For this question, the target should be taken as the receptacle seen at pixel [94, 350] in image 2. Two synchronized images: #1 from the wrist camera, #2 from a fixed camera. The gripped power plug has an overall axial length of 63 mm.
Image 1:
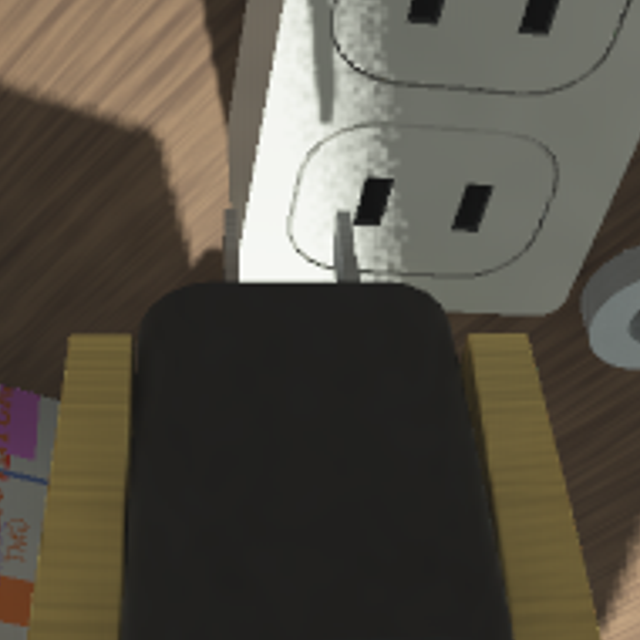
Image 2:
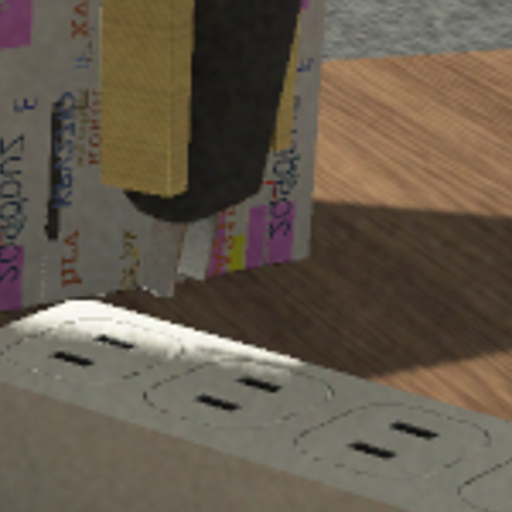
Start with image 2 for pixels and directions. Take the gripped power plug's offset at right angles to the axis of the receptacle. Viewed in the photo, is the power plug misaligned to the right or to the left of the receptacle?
Right

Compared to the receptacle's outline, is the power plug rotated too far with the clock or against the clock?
against

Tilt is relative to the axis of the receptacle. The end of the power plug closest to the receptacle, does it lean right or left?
It leans left.

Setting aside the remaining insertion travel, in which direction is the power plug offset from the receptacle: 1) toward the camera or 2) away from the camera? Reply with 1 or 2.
2

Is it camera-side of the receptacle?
No.

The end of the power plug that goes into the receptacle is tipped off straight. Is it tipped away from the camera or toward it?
away

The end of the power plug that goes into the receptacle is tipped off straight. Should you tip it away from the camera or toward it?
toward

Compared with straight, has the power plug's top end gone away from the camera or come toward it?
Toward
